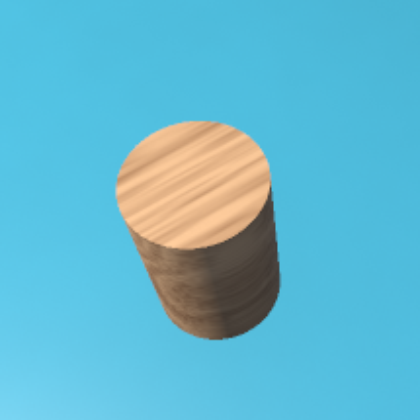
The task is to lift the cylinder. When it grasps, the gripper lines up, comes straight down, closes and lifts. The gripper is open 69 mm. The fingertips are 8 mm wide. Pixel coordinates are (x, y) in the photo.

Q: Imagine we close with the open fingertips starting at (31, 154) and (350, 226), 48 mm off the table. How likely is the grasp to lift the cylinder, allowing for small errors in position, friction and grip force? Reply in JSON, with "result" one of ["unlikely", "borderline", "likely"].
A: {"result": "borderline"}
